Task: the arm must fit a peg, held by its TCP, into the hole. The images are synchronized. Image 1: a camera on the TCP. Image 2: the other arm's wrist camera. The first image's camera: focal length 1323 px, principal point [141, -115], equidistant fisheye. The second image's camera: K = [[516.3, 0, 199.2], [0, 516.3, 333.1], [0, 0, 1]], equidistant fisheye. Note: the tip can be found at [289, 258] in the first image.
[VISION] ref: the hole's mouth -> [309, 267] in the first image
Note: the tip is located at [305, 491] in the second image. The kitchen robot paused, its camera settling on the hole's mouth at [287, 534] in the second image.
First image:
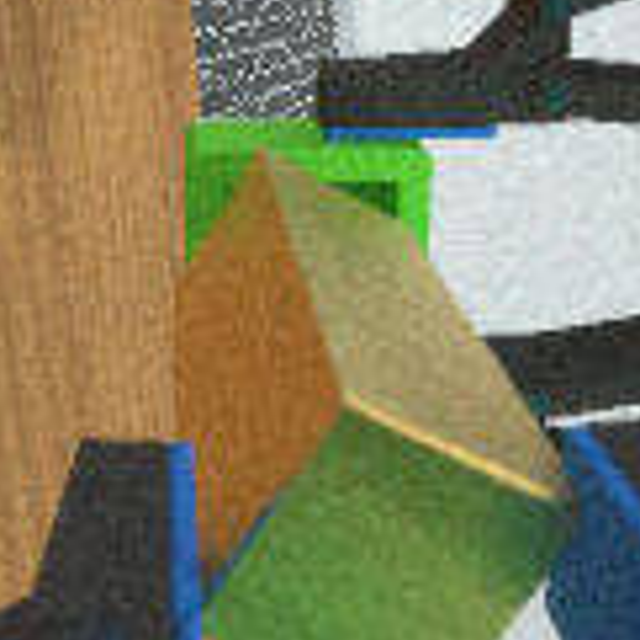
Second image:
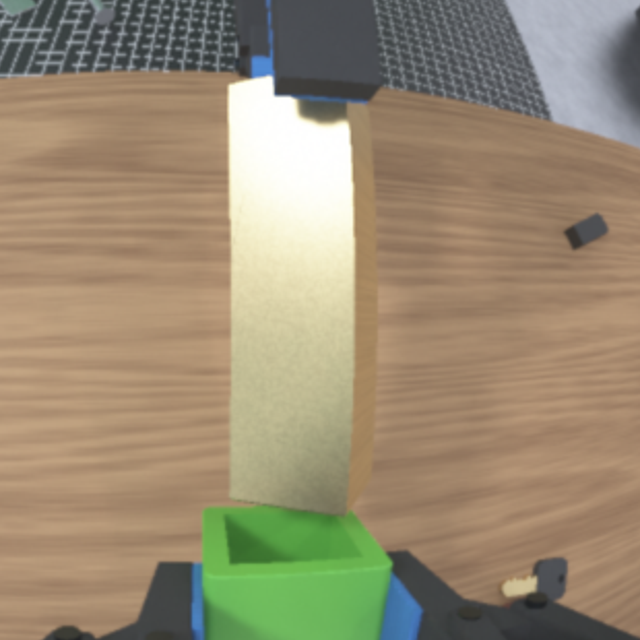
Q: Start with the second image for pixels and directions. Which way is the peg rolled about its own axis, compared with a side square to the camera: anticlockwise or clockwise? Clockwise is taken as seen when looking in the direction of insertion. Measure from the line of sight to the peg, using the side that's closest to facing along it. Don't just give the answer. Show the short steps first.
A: Across its tip, its midline runs from [256, 484] to [356, 497]
Square to the camera, that would run from [252, 489] to [357, 492]
So it's rolled about 17° clockwise
So: Clockwise
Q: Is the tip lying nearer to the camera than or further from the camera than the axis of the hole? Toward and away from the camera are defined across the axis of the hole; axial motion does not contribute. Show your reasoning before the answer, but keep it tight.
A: The second image: tip at [305, 491], hole at [287, 534]
The first image: tip at [289, 258], hole at [309, 267]
Let g be the gap along the axis, d the offset away from the second image's camera, and s the offset to the right in the second image
s ≈ 3.6 mm
In the second image it looks 10.4 mm out along the axis: 0.91 g + 0.41 d - 0.01 s = 10.4
In the first image it looks -2.3 mm across the axis (right is positive): -0.85 d + 0.52 s = -2.3
Solving: g = 9.3 mm, d = 4.9 mm
So: Further
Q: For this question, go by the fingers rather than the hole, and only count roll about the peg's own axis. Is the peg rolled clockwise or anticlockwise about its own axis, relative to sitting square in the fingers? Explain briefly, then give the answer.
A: Across its tip, its midline runs from [256, 484] to [356, 497]
Square in the fingers, that would run from [252, 493] to [355, 488]
So it's rolled about 29° clockwise
So: Clockwise
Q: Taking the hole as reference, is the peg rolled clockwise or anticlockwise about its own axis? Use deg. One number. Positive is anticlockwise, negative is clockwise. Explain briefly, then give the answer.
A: Across its tip, its midline runs from [256, 484] to [356, 497]
Matched to the hole, that would run from [252, 493] to [355, 488]
So it's rolled about 29° clockwise
So: -29
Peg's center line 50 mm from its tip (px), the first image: [329, 385]
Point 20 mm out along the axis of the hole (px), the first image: [323, 309]
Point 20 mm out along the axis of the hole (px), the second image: [291, 452]
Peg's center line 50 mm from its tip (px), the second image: [309, 276]
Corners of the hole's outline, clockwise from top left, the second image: [223, 513], [332, 510], [363, 557], [229, 564]
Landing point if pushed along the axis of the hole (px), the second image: [303, 526]
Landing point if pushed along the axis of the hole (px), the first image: [284, 241]
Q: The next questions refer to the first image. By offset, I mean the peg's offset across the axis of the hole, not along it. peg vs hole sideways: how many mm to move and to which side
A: 2.4 mm, right
